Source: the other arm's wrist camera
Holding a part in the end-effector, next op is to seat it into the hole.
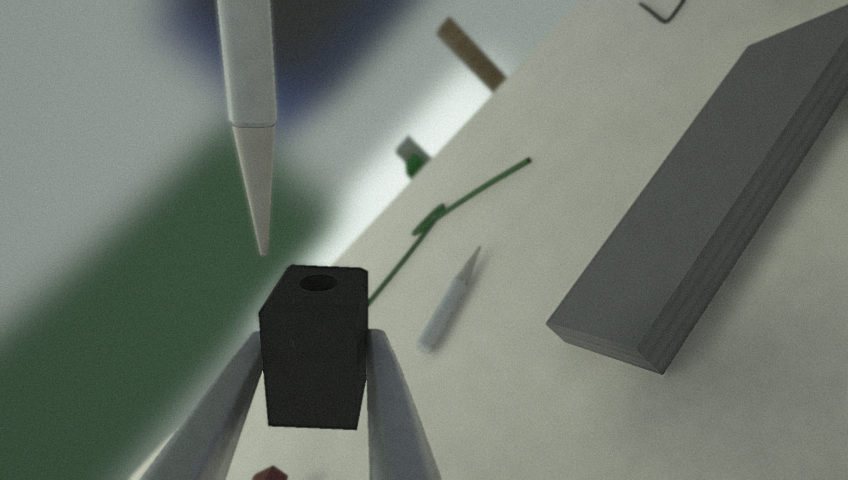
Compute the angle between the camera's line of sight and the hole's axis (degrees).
64 degrees
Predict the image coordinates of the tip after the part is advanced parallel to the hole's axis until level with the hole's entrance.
(267, 293)
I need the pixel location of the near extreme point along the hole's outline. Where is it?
(320, 291)
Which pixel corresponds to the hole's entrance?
(318, 282)
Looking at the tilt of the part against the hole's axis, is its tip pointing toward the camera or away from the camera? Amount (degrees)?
0 degrees
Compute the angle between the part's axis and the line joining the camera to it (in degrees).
67 degrees
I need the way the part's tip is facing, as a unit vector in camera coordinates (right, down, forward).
[-0.05, 0.93, 0.37]
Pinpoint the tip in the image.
(263, 254)
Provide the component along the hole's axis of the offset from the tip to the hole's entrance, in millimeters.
9.1 mm
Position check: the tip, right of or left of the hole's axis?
left
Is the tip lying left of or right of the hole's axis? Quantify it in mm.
left, 11.1 mm
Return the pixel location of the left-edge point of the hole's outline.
(299, 284)
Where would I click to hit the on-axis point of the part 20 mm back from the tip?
(256, 158)
